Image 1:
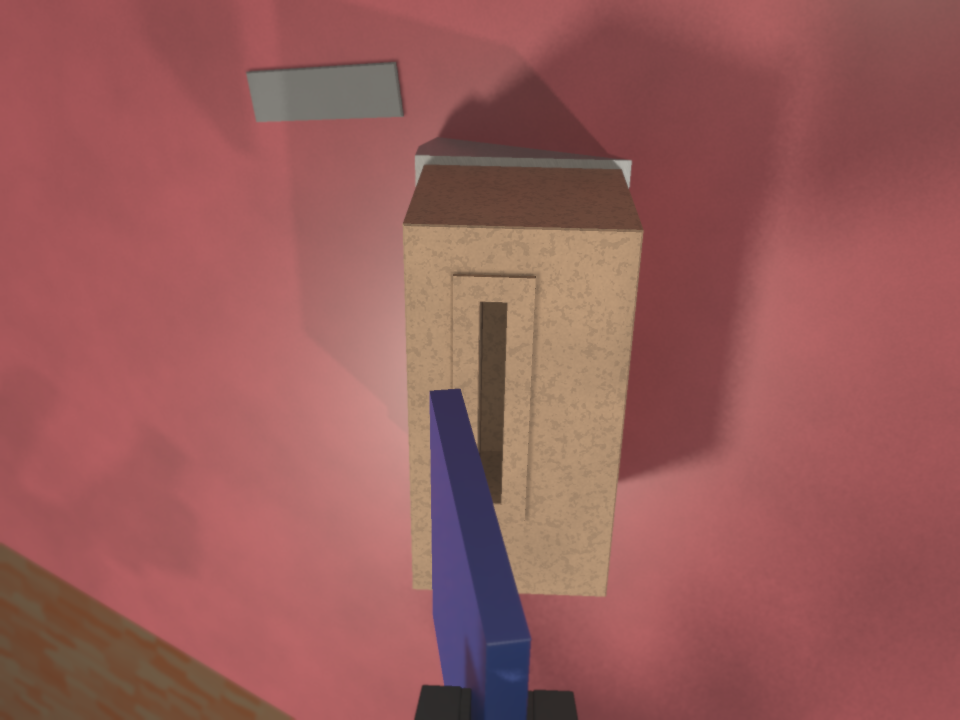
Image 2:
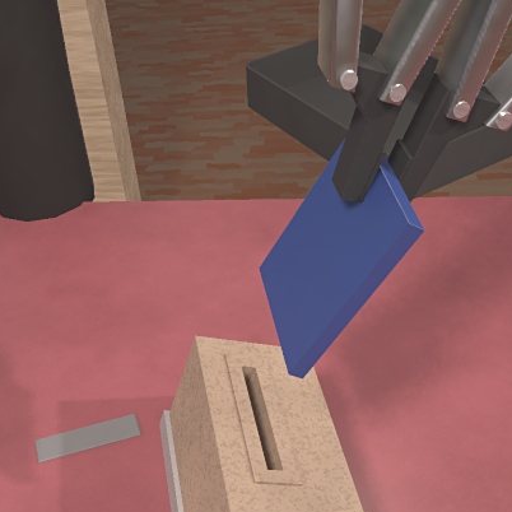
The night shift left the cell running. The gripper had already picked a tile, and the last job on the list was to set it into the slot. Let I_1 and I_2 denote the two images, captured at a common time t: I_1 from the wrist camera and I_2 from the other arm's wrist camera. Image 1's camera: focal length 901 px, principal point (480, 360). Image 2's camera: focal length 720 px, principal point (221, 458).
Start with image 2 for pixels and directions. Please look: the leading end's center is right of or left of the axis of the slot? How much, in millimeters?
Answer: left, 8.6 mm
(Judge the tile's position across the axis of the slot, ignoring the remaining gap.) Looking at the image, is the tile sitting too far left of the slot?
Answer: Yes
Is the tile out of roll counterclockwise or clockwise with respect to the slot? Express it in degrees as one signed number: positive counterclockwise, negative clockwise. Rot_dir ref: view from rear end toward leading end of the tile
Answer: 0.0
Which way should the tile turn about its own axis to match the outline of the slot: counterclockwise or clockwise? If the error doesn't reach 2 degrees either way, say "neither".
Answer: neither
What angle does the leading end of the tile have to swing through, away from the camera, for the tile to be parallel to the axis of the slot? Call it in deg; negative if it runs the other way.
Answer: 3.8
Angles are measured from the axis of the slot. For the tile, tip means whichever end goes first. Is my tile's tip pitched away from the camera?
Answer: No.
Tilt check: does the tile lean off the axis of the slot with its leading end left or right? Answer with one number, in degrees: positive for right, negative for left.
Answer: -11.4
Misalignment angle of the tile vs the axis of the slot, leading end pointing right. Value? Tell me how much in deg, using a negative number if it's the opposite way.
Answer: -11.4
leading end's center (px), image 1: (445, 509)
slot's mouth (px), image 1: (491, 409)
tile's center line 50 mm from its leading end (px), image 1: (486, 704)
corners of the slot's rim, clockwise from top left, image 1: (479, 302), (507, 302), (501, 504), (476, 503)
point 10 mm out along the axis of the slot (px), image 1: (490, 429)
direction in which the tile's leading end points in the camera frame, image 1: [-0.16, -0.49, 0.86]
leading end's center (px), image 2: (279, 320)
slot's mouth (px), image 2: (261, 414)
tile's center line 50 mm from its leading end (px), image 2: (360, 209)
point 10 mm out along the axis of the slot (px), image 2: (269, 397)
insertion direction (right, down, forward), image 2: [-0.28, 0.65, 0.71]
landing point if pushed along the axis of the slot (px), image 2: (241, 408)
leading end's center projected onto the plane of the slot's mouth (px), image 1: (459, 398)
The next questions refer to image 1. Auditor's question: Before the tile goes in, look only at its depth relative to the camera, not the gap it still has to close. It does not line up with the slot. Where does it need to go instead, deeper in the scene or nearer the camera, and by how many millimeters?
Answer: Deeper in the scene, 2.3 mm
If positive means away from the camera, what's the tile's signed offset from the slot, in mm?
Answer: -2.3 mm
